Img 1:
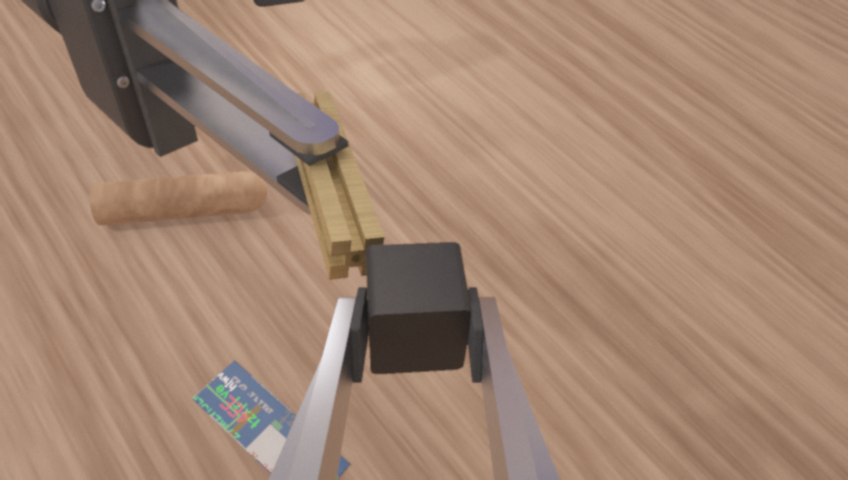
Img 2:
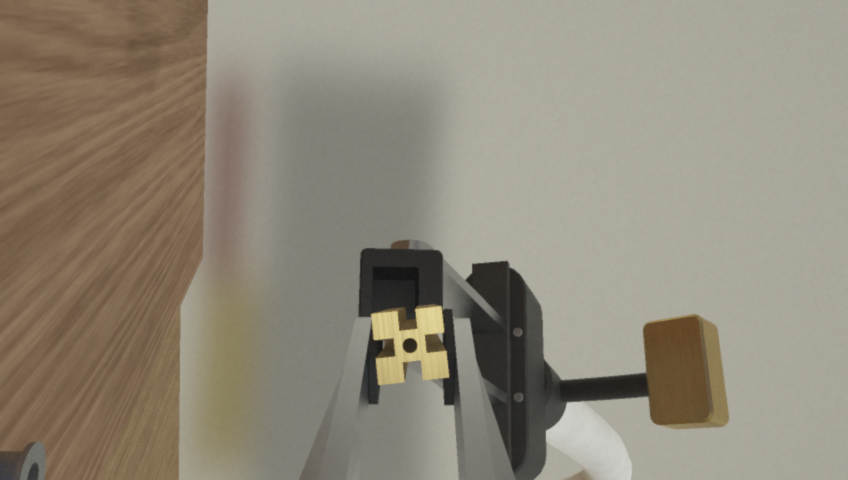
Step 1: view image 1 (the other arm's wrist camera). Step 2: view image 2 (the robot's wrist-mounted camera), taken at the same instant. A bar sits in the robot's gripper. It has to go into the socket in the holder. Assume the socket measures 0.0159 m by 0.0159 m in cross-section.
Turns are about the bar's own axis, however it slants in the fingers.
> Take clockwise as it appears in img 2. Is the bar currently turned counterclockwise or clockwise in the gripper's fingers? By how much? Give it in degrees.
6.9 degrees counterclockwise
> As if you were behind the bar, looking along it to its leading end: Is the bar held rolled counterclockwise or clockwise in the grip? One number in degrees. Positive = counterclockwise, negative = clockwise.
6.9
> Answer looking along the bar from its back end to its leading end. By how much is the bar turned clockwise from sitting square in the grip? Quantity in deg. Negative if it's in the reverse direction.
-6.9
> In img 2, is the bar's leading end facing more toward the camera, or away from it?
away
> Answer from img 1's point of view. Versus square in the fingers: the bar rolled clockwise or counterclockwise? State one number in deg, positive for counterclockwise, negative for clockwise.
-6.9
